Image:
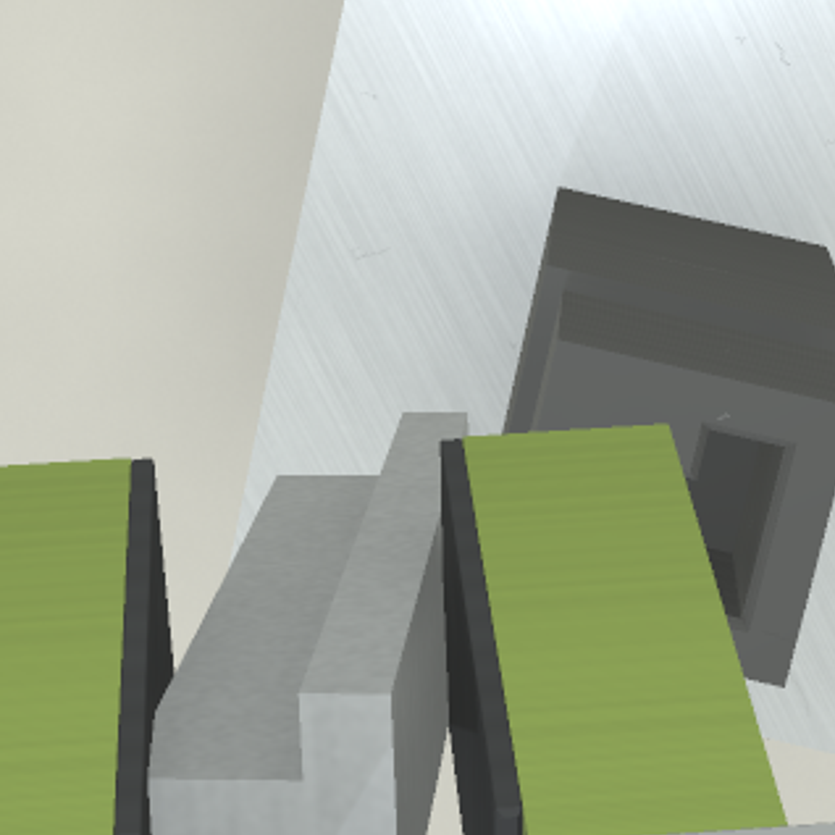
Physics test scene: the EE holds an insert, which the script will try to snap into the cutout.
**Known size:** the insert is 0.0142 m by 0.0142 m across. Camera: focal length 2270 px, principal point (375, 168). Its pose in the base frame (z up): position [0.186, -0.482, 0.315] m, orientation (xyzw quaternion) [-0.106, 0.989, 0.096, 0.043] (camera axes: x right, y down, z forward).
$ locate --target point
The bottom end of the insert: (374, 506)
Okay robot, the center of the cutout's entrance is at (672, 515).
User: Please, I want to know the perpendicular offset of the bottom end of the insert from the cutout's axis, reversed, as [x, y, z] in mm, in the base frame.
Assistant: [-24.3, 6.4, 0.0]
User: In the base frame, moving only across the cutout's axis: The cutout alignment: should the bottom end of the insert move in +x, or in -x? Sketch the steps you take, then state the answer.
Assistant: Move right ≈ 23.5 mm, along [-0.99, -0.11, 0.00]
Move away from the camera ≈ 9.0 mm, along [-0.11, 0.99, 0.00]
x: 23.5 × -0.99 + 9.0 × -0.11 = -24.3 mm
Final answer: -x
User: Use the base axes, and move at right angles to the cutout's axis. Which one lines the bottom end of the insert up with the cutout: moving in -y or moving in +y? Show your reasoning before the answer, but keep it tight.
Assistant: Move right ≈ 23.5 mm, along [-0.99, -0.11, 0.00]
Move away from the camera ≈ 9.0 mm, along [-0.11, 0.99, 0.00]
y: 23.5 × -0.11 + 9.0 × 0.99 = 6.3 mm
Final answer: +y
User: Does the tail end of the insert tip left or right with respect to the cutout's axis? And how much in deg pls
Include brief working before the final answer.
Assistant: Tip at (374, 506)
50 mm back along its center line: (260, 820)
If it were straight, that would be at (270, 823)
The difference has a component of 10.5 px left
At about 19.35 px/mm, that's 10.5 / 19.35 = 0.5 mm
Its tail end leans asin(0.5 / 50) = 1° that way, so its tip points right
Final answer: 1° left
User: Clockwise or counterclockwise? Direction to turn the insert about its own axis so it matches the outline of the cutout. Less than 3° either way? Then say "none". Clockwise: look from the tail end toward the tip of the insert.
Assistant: clockwise
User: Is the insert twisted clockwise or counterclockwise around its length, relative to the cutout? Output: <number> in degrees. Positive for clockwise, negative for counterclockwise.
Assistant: -14
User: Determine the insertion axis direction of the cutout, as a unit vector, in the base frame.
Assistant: [0.00, 0.00, -1.00]
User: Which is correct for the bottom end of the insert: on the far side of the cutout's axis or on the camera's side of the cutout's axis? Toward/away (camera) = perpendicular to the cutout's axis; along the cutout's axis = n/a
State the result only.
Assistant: camera's side
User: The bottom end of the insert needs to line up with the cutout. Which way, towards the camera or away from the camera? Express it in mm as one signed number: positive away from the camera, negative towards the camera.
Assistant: 9.0
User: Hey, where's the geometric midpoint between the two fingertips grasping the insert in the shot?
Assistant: (304, 581)
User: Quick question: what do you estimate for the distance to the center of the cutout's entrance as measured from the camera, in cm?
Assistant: 20.1 cm
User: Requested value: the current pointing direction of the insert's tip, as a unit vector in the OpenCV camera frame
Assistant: [0.12, -0.18, 0.98]
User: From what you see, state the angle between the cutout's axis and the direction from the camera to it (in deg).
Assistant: 19
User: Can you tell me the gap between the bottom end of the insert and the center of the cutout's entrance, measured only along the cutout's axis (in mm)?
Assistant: 32.9
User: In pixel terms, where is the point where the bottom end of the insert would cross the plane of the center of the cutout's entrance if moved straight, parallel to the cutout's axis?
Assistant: (414, 383)
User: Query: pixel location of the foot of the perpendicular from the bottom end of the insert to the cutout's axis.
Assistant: (681, 664)
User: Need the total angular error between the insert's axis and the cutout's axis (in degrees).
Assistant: 1
